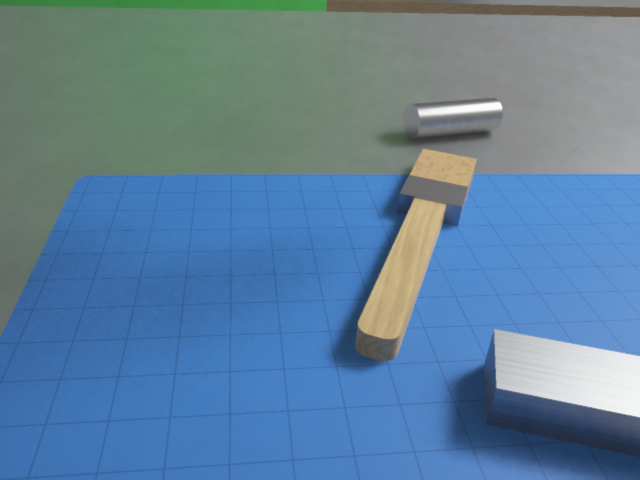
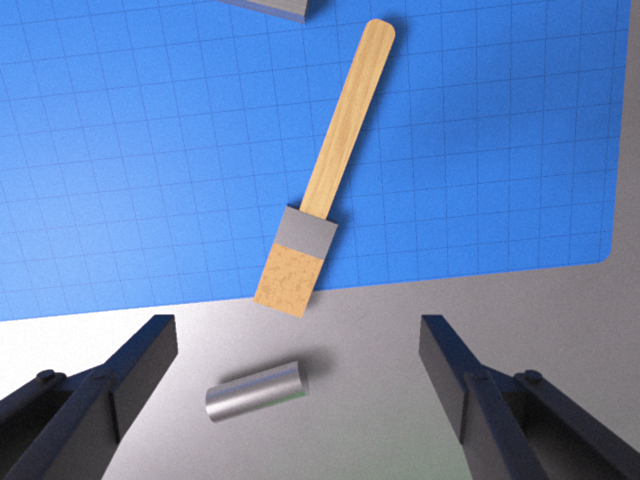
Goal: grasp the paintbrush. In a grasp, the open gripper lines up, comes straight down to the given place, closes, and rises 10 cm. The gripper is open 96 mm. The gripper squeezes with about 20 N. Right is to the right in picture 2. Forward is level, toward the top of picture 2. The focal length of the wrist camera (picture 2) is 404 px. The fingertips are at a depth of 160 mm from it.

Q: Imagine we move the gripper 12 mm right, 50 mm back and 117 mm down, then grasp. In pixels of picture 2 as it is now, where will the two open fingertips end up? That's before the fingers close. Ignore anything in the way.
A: [256, 319] and [392, 319]

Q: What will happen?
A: A finger catches its edge, and pushes it aside.

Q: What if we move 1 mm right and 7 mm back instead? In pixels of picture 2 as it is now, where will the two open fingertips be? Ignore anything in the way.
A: [181, 350] and [421, 350]

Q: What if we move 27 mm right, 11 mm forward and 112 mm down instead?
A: [275, 237] and [421, 237]

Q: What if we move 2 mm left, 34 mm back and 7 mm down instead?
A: [185, 396] and [407, 397]

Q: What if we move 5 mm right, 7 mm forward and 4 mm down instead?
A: [189, 314] and [430, 315]

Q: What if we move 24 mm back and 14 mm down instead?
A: [193, 369] and [409, 369]

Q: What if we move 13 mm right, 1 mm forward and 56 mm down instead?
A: [238, 281] and [419, 282]

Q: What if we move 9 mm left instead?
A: [153, 334] and [396, 334]

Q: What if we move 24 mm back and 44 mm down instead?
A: [210, 336] and [396, 336]
